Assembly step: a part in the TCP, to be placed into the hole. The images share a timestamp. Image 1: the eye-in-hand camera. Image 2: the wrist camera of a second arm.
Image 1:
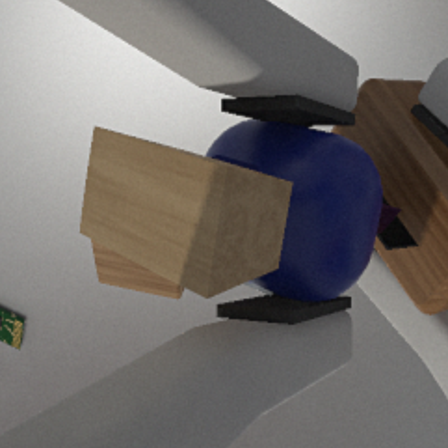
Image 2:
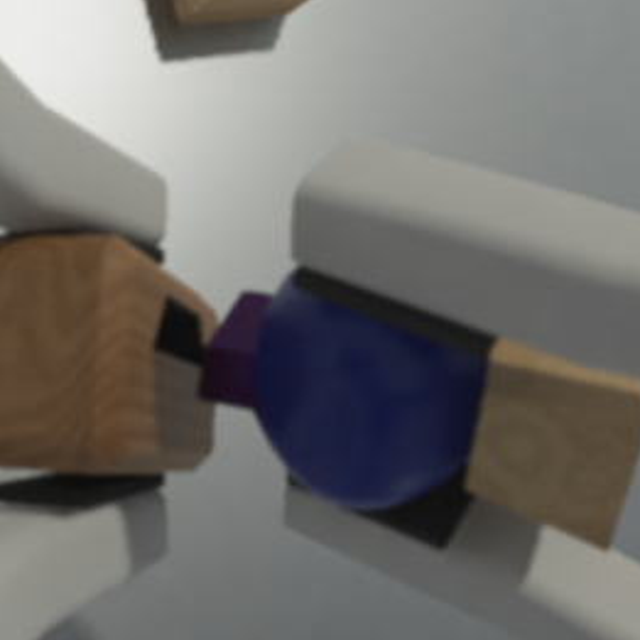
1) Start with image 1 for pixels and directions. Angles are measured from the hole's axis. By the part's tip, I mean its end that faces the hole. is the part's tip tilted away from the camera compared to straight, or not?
yes
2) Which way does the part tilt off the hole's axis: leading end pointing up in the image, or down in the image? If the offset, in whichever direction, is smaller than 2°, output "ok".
down
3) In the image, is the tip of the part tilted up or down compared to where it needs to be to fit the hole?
down
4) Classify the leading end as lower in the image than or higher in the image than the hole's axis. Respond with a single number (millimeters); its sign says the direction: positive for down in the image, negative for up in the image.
0.0
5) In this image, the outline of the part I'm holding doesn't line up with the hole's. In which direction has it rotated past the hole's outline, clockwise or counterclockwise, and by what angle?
Counterclockwise, 35.4°.
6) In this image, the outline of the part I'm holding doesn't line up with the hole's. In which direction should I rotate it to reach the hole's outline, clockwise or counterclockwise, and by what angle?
Clockwise, 35.4°.
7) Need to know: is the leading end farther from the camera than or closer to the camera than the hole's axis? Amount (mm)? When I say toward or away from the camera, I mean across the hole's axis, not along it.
closer, 0.1 mm
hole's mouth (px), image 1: (373, 206)
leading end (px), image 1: (355, 209)
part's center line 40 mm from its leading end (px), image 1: (177, 204)
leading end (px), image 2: (224, 334)
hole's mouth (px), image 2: (183, 333)
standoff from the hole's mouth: 4.9 mm
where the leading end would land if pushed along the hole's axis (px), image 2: (183, 333)
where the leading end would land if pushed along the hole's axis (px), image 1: (374, 206)
